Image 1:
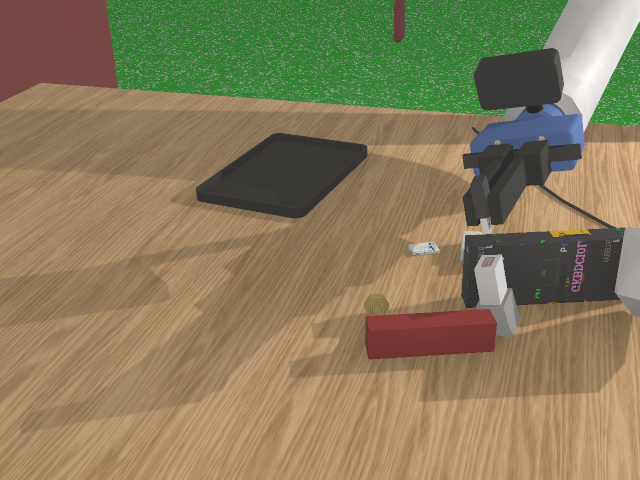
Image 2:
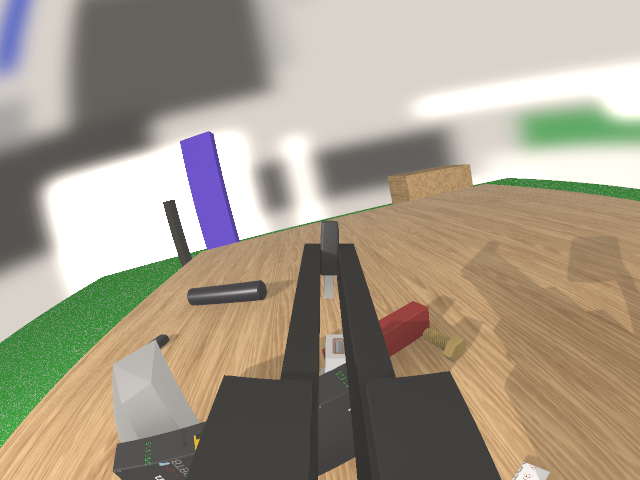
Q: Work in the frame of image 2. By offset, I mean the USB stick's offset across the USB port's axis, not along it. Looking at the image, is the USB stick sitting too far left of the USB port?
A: Yes
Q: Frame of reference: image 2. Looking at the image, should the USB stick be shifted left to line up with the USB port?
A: No
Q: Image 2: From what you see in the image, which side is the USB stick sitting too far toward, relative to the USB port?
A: The left
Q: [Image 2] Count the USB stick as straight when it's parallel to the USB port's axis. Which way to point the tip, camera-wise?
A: Away from the camera.
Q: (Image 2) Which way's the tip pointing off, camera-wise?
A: Toward the camera.
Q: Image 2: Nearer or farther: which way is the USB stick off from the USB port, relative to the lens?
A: Farther
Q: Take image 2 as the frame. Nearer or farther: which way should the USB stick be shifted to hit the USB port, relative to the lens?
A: Nearer
